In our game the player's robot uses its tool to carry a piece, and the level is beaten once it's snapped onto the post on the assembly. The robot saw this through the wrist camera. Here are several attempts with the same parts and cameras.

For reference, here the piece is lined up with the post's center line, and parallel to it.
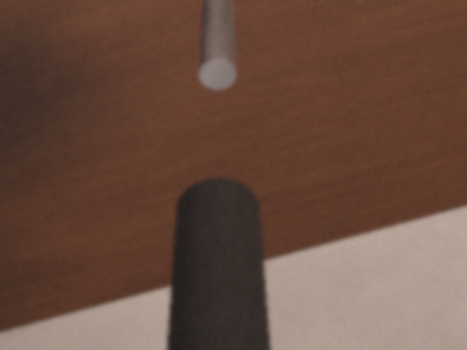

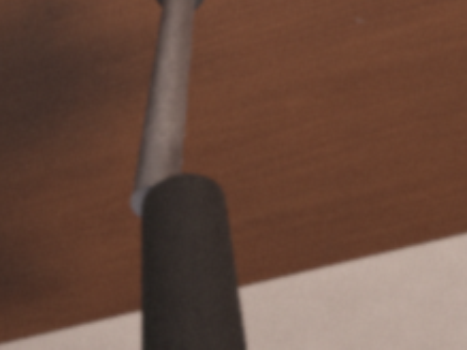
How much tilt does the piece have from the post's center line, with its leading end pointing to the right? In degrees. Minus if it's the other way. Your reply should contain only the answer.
-7
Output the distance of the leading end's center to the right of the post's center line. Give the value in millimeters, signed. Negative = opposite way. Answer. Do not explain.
3.8

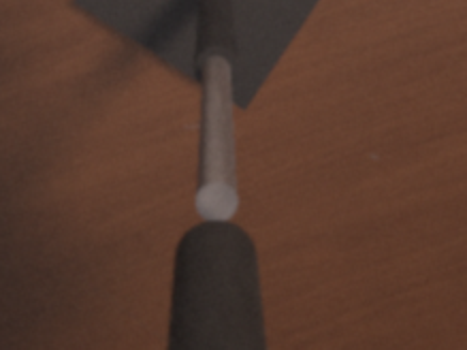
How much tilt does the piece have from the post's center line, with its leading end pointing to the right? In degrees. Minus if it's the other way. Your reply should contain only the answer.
0
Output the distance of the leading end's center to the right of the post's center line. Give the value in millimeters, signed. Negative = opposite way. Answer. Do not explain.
-0.1

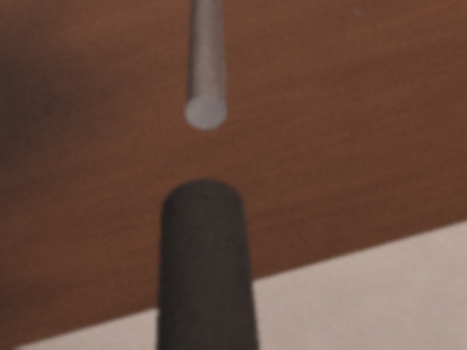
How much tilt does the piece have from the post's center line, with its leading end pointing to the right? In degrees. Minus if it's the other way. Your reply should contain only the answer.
-2
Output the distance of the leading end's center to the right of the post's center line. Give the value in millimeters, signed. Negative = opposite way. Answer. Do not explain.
-0.3

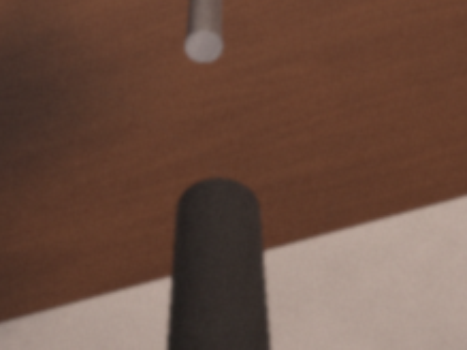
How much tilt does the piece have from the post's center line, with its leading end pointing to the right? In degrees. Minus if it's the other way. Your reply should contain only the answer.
0
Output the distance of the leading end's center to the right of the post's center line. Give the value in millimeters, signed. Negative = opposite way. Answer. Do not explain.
2.5

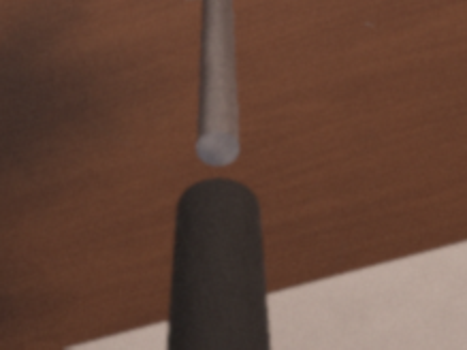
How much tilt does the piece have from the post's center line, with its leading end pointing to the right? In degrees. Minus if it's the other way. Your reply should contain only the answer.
0
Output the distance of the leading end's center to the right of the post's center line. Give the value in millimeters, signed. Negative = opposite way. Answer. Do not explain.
0.0

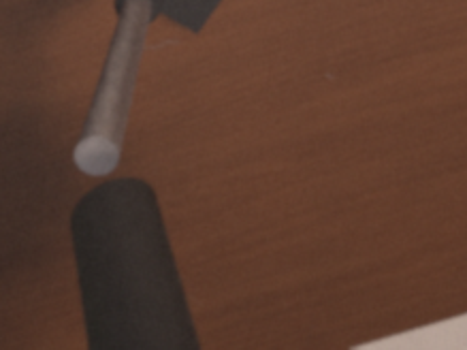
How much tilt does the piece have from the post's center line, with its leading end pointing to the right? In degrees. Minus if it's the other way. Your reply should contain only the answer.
-21
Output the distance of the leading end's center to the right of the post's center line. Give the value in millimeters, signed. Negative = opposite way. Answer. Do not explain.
4.0

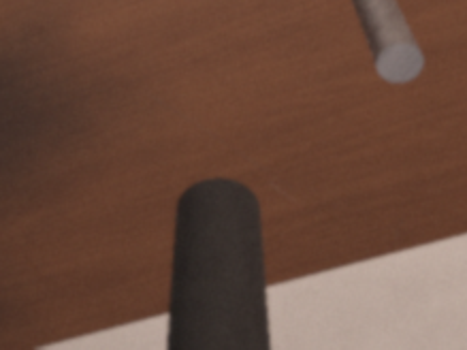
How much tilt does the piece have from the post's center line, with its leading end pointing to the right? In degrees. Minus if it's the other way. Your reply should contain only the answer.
0
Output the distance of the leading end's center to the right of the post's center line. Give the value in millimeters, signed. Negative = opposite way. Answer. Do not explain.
-27.7
